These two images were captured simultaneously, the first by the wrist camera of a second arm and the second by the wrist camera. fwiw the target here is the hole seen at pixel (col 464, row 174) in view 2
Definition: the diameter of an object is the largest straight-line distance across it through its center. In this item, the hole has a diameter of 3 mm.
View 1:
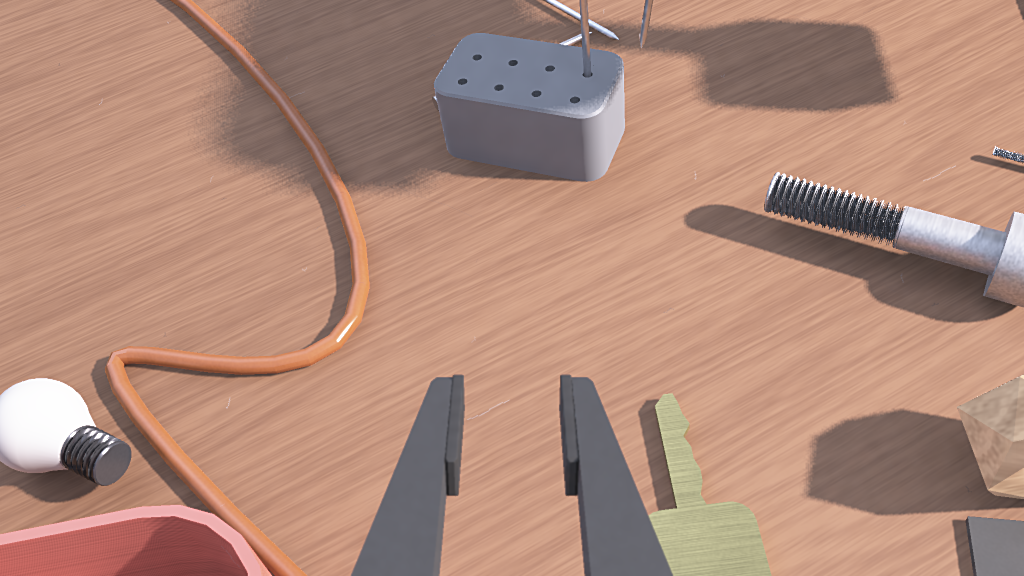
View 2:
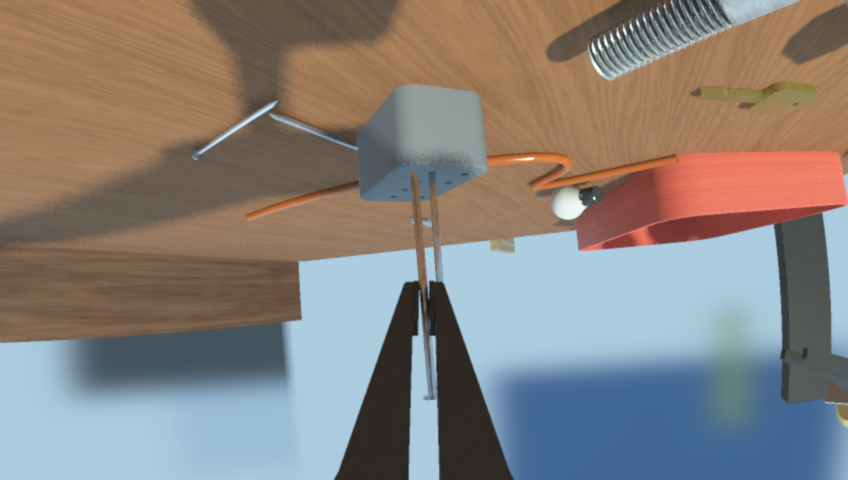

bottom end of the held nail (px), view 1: (641, 47)
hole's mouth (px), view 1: (574, 99)
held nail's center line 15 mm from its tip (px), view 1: (648, 4)
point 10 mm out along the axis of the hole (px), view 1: (573, 72)
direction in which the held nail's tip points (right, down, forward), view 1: [-0.03, 0.62, 0.78]
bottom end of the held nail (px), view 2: (413, 169)
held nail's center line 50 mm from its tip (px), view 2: (428, 351)
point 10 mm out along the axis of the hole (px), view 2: (467, 203)
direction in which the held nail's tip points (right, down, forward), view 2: [-0.08, -0.97, 0.24]
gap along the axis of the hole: 3 mm
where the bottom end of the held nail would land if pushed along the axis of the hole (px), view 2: (412, 158)
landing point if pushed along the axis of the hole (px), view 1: (641, 56)
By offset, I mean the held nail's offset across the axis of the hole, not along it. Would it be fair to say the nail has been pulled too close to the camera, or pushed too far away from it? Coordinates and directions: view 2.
pulled
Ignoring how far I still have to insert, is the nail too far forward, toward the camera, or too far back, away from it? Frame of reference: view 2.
It's too far forward.
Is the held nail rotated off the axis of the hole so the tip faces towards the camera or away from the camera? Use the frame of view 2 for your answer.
away
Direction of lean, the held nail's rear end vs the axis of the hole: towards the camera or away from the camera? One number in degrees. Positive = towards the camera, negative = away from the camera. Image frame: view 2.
8
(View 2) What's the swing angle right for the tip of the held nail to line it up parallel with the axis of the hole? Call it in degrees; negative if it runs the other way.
1
